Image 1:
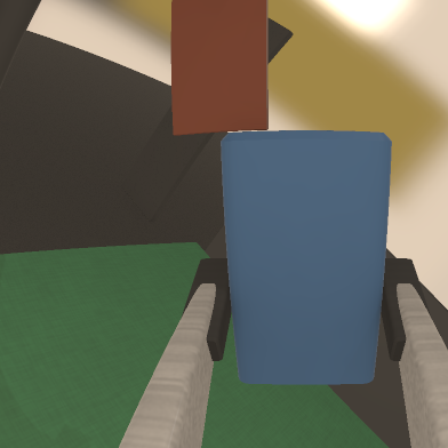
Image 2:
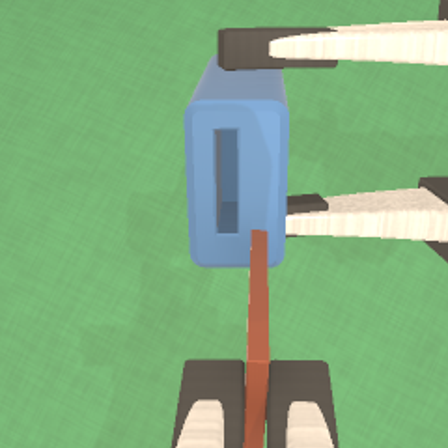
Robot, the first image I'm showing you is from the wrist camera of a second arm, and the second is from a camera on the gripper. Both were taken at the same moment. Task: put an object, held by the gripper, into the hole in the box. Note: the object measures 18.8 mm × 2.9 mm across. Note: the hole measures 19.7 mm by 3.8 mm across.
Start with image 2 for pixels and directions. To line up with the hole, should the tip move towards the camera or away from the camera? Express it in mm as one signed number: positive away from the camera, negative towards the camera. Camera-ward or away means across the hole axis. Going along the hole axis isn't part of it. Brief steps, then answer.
Image 2: tip at [257, 274], hole at [226, 184]
Image 1: tip at [220, 132], hole at [312, 130]
Let g be the gap along the axis, d the offset away from image 2's camera, and s the offset to the right in image 2
s ≈ 6.6 mm
In image 2 it looks 16.1 mm out along the axis: 0.35 g + 0.93 d - 0.08 s = 16.1
In image 1 it looks 0.2 mm out along the axis: 1.0 g = 0.2
Solving: g = 0.2 mm, d = 17.8 mm
Answer: -17.8

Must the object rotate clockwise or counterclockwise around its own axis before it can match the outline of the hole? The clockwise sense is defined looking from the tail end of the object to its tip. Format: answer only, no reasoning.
Counterclockwise

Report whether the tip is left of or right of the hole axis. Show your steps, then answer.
Tip at [257, 274], hole at [226, 184]
Gap along the axis ≈ 0.2 mm
Pushed straight in, it lands at [257, 274]
Its miss has a component of 36.4 px right
Scale that way ≈ 5.54 px/mm
Offset = 36.4 / 5.54 = 6.6 mm
Answer: Right

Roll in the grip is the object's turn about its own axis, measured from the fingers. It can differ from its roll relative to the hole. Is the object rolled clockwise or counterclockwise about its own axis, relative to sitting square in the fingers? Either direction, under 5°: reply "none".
none
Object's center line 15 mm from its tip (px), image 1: [219, 58]
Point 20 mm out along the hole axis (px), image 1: [312, 38]
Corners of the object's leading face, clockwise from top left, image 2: [251, 229], [267, 229], [262, 316], [247, 316]
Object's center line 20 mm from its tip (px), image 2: [256, 334]
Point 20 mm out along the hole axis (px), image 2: [220, 231]
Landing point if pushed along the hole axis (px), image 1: [220, 132]
